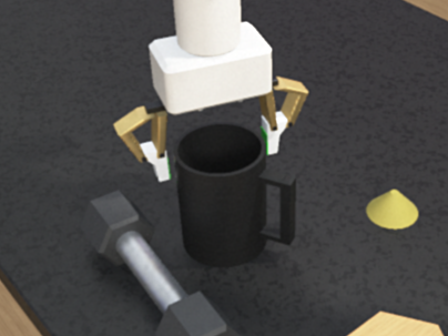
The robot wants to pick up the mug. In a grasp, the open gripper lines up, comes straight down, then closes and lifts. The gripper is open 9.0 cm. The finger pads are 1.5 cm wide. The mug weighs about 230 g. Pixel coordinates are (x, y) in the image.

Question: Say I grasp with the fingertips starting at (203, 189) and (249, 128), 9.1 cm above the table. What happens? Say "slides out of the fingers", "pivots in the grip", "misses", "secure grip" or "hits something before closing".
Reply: secure grip
